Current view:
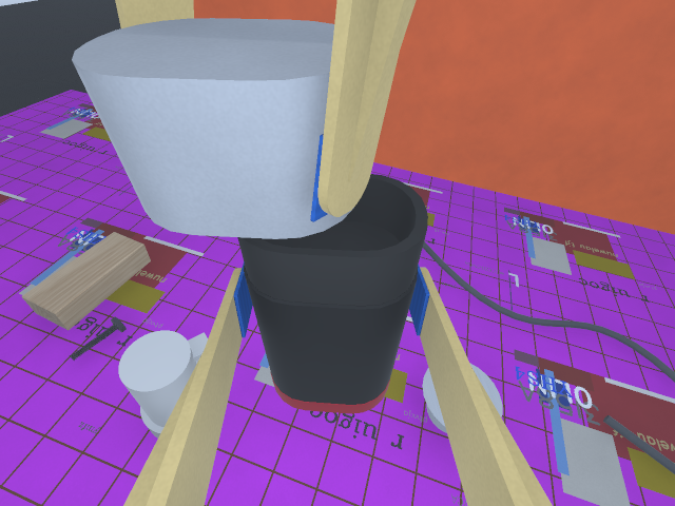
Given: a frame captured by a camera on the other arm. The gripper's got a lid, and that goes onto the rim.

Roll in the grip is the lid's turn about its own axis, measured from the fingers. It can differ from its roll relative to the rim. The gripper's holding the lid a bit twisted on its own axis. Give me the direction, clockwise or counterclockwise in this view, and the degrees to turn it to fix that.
Clockwise, 32°
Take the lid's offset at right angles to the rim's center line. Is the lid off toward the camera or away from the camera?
away from the camera
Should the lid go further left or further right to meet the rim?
right
